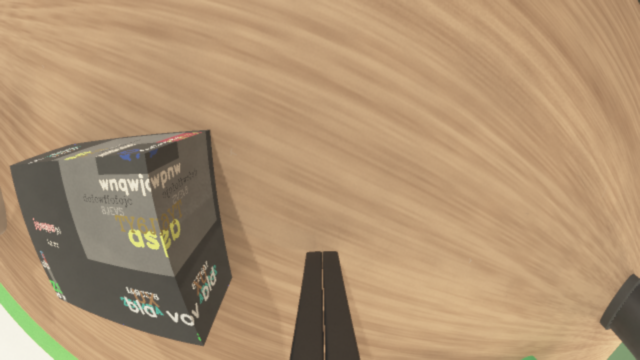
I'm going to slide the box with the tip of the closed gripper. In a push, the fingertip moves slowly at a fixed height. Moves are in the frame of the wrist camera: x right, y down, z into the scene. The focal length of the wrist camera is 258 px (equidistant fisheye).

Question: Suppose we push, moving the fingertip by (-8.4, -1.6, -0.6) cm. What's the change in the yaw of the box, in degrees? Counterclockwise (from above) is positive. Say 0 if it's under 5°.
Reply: 0
